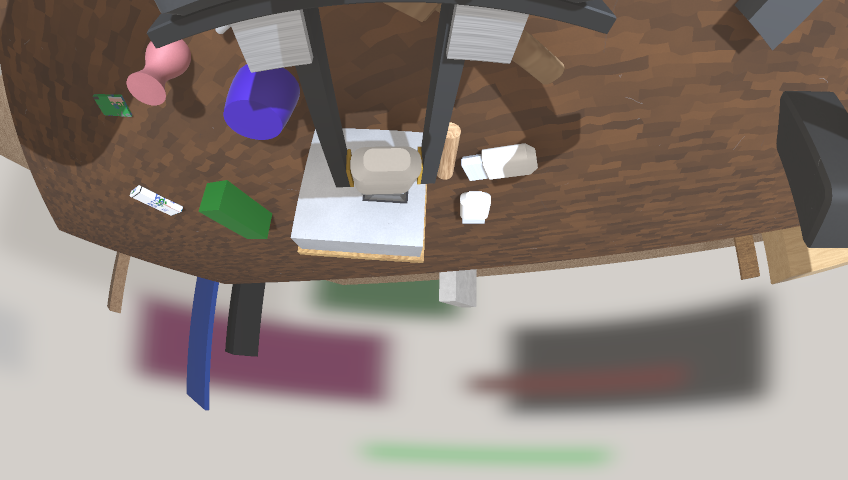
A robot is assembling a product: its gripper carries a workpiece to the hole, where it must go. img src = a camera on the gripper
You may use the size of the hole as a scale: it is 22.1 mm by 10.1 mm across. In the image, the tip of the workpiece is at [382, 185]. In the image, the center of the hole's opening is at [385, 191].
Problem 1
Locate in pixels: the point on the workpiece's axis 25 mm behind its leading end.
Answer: [384, 175]
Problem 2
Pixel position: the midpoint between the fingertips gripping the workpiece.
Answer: [385, 175]
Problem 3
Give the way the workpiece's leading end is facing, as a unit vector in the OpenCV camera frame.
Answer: [-0.16, 0.01, 0.99]
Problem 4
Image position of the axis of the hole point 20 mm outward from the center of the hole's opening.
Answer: [384, 173]
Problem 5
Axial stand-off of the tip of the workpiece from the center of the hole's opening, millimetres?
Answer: 8.9 mm
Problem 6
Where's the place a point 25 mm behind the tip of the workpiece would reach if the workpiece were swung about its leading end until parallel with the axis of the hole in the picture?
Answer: [380, 159]
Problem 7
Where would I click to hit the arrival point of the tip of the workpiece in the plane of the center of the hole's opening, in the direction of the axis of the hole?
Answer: [383, 193]
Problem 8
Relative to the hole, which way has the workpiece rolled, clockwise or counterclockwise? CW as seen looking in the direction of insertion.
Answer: counterclockwise
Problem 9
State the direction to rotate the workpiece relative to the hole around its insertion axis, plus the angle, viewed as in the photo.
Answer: clockwise, 7°
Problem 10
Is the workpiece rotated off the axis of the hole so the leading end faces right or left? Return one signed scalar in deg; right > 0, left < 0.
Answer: -3
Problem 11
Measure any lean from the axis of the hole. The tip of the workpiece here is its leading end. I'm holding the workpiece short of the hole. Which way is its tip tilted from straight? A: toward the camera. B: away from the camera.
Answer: B
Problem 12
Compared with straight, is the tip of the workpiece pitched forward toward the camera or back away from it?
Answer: The tip is pitched back away from the camera.
